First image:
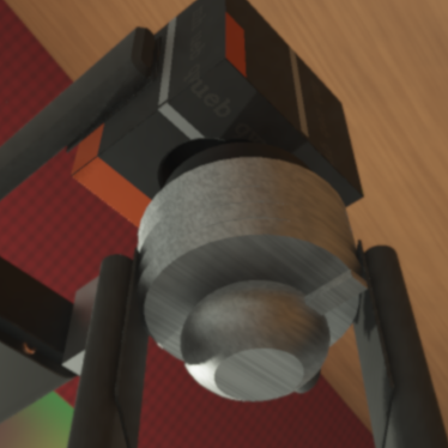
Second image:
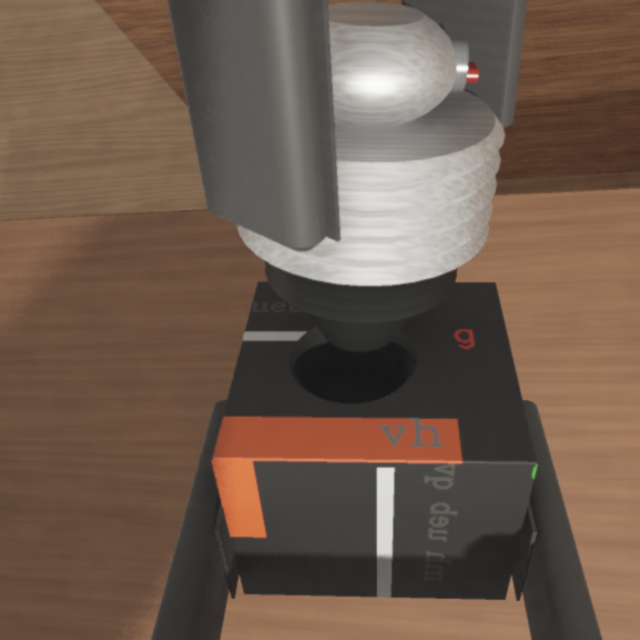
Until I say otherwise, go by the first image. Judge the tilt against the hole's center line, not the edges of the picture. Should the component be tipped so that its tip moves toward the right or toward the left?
Its tip should move toward the right.
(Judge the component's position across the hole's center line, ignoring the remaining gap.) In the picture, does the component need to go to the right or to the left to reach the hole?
It needs to go to the left.
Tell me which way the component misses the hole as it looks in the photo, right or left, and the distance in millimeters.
Right, 6.9 millimeters
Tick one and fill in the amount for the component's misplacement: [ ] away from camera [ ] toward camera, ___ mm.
Toward camera, 4.8 mm
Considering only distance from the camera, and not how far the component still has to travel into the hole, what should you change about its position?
Move it farther from the camera
